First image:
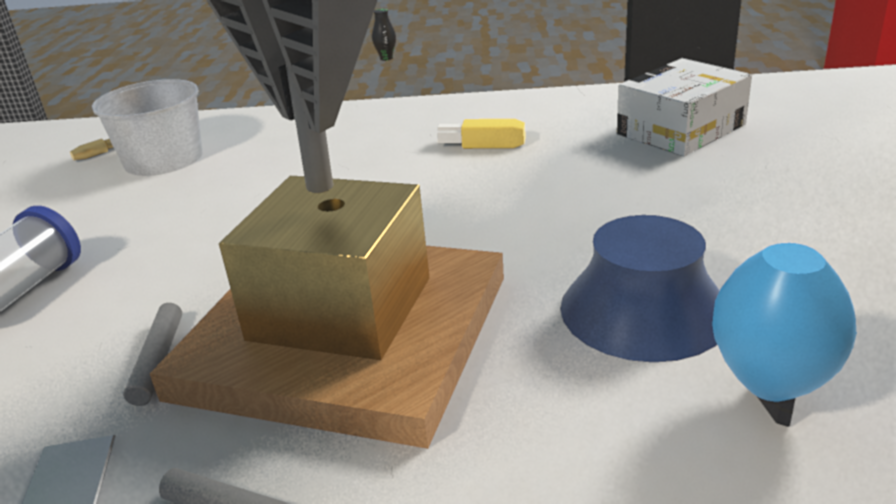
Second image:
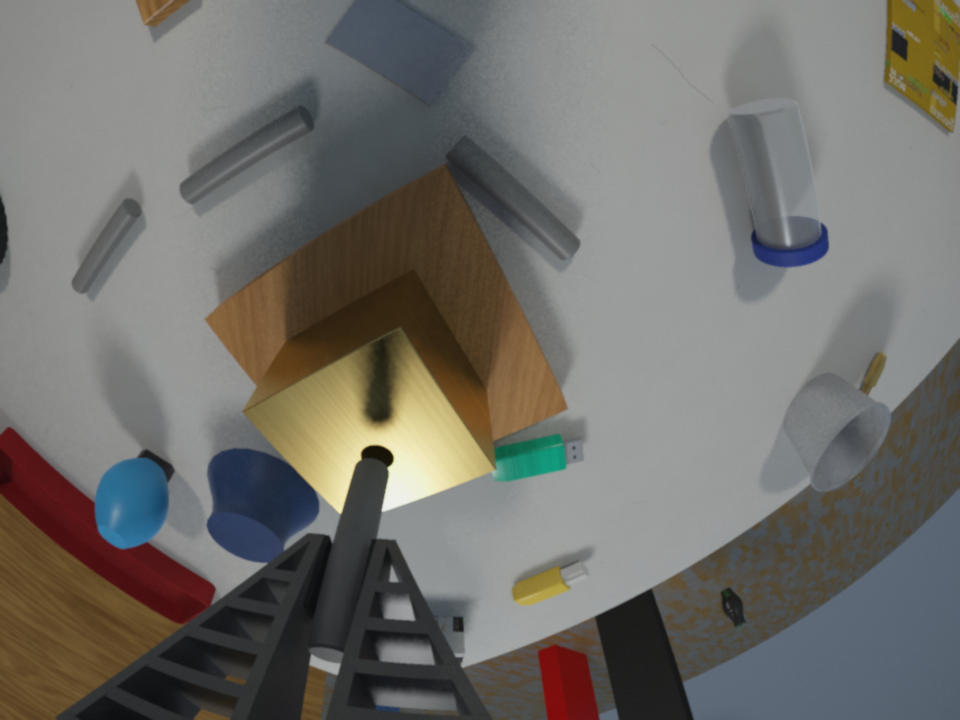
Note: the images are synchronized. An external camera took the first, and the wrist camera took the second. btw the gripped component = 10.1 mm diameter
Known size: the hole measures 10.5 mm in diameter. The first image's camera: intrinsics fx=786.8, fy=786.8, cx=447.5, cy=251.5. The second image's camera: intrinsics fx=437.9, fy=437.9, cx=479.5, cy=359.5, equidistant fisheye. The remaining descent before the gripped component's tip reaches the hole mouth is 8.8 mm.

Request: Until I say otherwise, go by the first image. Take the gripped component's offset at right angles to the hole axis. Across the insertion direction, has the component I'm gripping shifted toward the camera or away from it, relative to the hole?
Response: It has shifted toward the camera.

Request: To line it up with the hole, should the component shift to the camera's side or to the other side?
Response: the other side

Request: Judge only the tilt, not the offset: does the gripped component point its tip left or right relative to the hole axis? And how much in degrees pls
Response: Left, 1°

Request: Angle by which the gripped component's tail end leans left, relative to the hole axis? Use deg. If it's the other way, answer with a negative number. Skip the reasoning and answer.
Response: -1

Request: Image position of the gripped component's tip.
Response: (320, 187)

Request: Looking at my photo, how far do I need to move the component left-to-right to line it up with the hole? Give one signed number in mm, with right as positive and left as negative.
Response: +3.0 mm

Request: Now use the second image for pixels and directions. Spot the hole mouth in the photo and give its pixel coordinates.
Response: (377, 457)

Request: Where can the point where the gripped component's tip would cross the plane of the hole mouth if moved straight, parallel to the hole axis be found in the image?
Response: (376, 448)

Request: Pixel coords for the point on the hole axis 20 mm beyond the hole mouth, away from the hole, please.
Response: (368, 508)

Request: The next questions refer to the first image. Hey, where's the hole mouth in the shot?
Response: (331, 205)

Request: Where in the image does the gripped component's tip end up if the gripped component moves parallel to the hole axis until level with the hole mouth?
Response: (323, 208)

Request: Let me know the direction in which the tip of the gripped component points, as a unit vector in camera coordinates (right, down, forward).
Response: [0.04, 0.83, 0.55]

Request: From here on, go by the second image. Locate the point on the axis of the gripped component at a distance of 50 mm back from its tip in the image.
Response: (334, 634)

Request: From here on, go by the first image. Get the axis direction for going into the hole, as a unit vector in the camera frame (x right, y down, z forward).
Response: [0.08, 0.85, 0.52]

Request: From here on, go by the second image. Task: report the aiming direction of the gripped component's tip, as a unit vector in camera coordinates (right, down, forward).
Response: [-0.01, -0.51, 0.86]

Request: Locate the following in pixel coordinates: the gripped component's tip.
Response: (372, 469)

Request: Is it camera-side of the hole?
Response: Yes.
